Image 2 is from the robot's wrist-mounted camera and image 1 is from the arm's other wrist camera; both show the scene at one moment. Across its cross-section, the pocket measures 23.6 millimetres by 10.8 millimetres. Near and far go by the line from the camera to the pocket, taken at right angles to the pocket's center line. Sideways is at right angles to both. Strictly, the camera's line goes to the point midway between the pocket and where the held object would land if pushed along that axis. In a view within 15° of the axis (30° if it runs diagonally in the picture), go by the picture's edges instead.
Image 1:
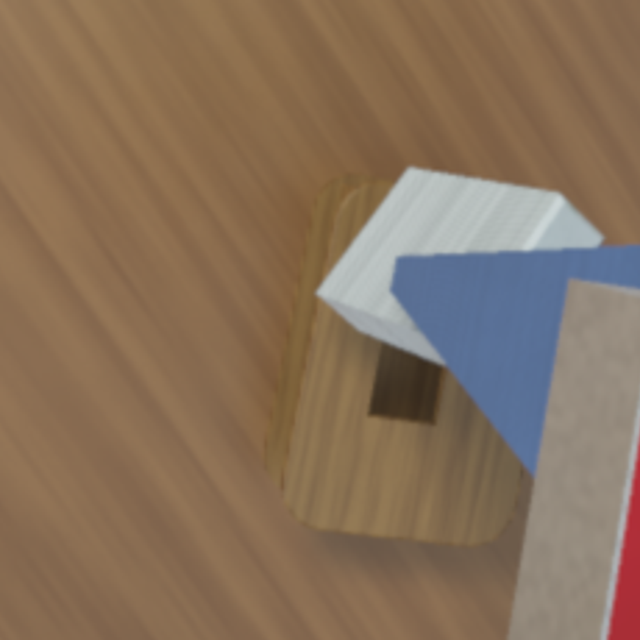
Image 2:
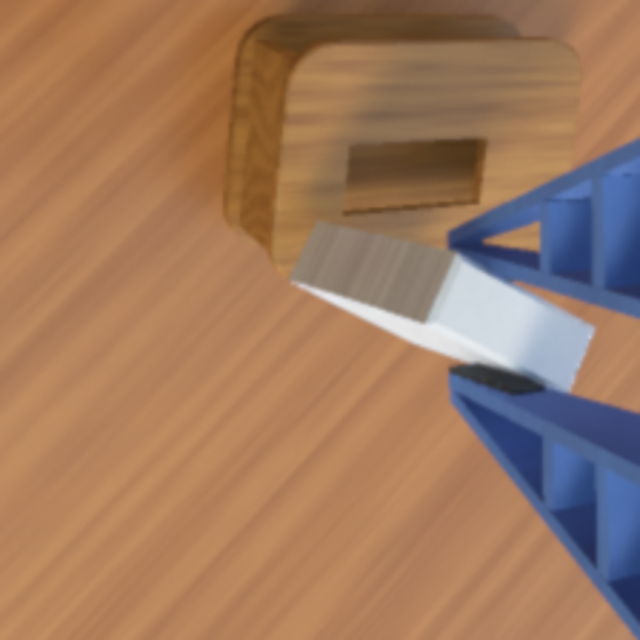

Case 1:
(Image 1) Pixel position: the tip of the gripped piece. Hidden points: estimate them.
[382, 247]

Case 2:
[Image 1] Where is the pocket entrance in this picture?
[417, 341]

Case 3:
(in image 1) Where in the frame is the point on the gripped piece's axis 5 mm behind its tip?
[399, 252]

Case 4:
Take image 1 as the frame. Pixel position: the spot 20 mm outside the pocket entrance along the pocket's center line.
[456, 368]

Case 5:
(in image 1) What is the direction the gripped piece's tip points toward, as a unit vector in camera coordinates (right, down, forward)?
[-0.52, 0.02, 0.86]

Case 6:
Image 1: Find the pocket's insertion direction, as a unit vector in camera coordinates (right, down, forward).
[-0.29, 0.05, 0.95]

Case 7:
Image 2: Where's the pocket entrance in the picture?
[416, 175]

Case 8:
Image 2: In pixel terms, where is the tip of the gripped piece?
[363, 282]

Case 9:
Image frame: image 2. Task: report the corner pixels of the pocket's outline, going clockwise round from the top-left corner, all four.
[349, 144], [487, 137], [479, 204], [342, 216]

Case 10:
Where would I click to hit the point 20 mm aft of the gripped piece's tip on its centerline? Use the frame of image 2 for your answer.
[436, 303]

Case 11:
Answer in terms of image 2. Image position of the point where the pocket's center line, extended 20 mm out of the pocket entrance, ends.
[489, 220]

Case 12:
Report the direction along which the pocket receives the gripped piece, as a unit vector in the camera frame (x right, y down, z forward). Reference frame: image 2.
[-0.52, -0.22, 0.82]

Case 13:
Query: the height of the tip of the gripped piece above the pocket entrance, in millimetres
11.0 mm

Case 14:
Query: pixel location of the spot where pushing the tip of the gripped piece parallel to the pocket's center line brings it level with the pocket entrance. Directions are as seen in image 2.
[328, 253]

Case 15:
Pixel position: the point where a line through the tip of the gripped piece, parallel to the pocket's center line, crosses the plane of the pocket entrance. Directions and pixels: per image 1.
[364, 238]

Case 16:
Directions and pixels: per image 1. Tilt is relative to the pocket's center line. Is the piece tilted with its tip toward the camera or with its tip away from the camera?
It's tilted 13° with its tip toward the camera.

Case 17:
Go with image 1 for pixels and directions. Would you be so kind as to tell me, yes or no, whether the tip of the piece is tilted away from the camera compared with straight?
No

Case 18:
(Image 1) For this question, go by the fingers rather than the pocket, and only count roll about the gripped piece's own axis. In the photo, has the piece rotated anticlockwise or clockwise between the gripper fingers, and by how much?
It has rotated 29° clockwise between the fingers.

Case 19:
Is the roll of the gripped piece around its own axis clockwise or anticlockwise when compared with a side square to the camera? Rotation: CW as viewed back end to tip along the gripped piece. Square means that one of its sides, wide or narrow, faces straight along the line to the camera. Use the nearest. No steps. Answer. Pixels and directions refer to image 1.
clockwise

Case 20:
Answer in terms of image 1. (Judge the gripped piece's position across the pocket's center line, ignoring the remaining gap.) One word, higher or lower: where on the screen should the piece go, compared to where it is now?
lower

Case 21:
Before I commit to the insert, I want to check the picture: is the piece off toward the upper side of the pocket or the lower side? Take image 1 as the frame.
It's off toward the upper side in the picture.

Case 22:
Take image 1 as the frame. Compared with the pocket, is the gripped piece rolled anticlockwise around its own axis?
no

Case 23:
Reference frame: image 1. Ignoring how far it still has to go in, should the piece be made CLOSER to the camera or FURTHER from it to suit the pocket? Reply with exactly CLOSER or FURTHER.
FURTHER

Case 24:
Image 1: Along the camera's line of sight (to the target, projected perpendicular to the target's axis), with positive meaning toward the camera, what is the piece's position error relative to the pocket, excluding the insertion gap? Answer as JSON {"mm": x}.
{"mm": 15.0}

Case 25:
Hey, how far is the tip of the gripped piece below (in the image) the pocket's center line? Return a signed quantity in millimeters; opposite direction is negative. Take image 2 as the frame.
16.6

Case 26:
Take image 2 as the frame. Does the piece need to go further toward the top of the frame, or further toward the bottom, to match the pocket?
Further toward the top
